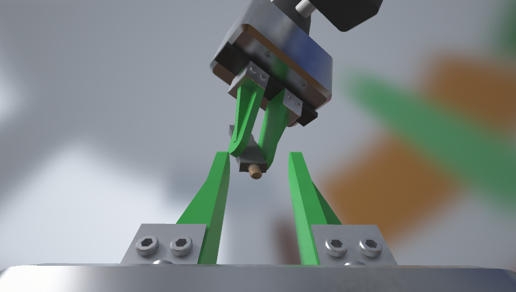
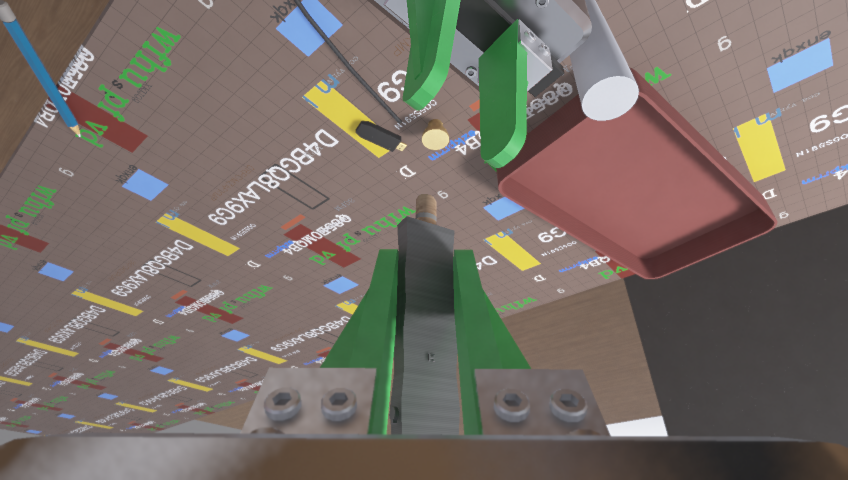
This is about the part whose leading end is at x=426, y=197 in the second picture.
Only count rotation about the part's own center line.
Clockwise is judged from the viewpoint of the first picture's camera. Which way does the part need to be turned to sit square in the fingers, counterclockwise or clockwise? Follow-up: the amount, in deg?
30.0 degrees clockwise
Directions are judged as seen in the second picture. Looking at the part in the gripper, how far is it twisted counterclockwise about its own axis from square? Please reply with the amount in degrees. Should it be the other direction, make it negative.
-30.0
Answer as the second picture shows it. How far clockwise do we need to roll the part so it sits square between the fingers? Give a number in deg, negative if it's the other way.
-30.0
